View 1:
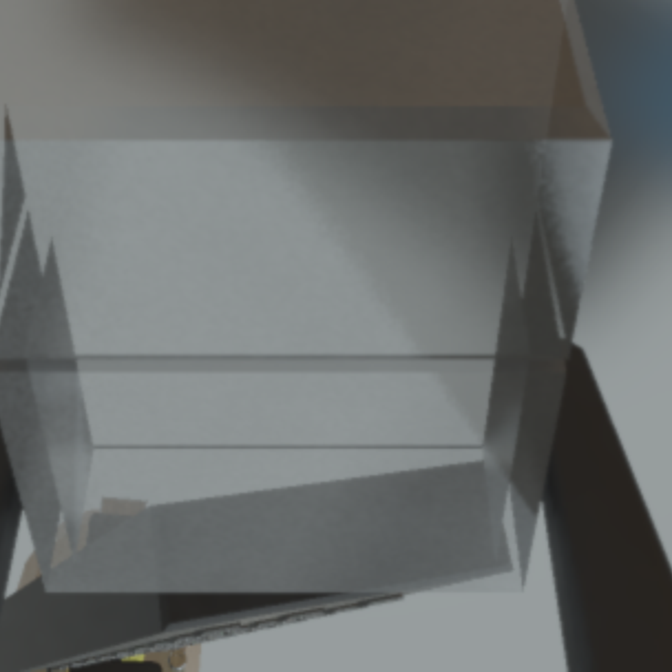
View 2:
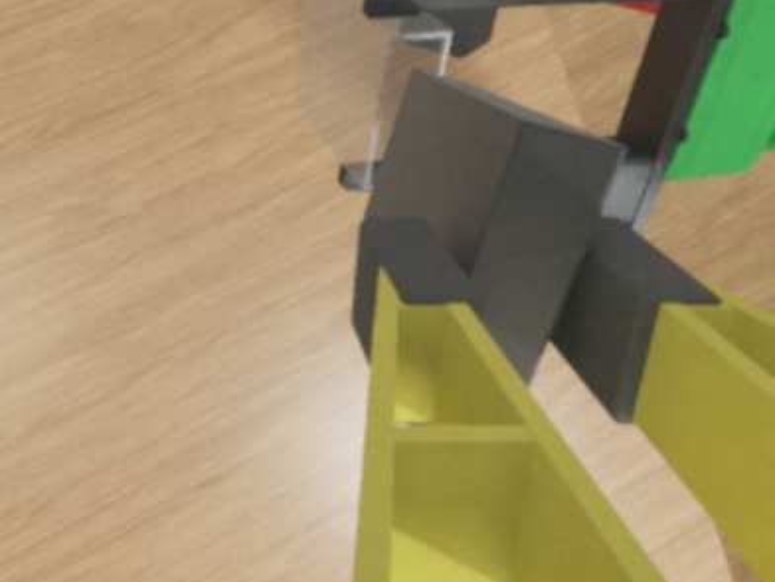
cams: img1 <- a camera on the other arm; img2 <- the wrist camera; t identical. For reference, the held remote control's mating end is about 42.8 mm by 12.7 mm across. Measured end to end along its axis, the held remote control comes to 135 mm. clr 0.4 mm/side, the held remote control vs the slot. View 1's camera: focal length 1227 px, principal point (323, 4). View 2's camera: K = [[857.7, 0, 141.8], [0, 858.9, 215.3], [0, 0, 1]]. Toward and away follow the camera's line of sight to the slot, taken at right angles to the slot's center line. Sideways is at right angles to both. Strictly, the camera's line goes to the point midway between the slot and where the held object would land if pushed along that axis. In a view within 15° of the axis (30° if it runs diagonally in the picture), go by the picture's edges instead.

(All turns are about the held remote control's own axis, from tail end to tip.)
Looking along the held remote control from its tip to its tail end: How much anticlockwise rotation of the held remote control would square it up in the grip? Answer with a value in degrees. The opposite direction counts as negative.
-15

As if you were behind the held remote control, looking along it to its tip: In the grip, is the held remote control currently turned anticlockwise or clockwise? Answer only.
clockwise
